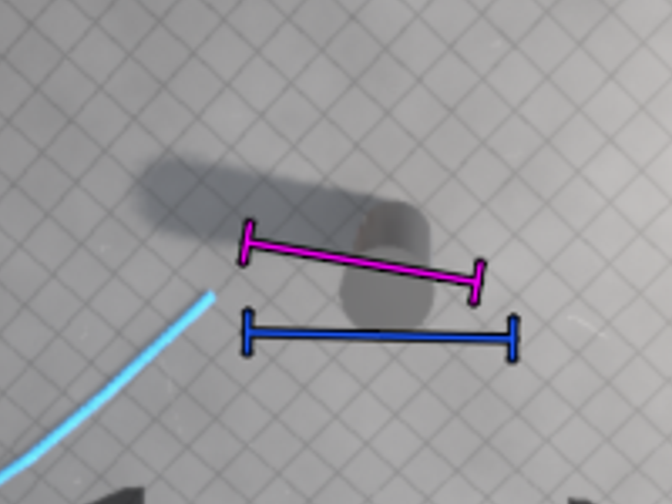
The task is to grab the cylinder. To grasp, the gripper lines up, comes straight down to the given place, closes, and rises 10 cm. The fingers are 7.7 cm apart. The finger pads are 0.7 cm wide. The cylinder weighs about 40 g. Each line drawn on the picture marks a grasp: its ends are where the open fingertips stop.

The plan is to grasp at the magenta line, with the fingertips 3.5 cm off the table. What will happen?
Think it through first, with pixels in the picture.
Open fingertips: [246, 242] and [477, 282]
Way in: clear.
The fingers overlap it by 4.4 cm from their tips.
Width at the pads: 2.6 cm
Once gripped, the pads press on it head-on.
Weight: about 40 g
Center of mass: [391, 261], 0.3 cm horizontally from the middle of where it's gripped
The pads can hold that.
Answer: It's held firmly, and lifts cleanly.
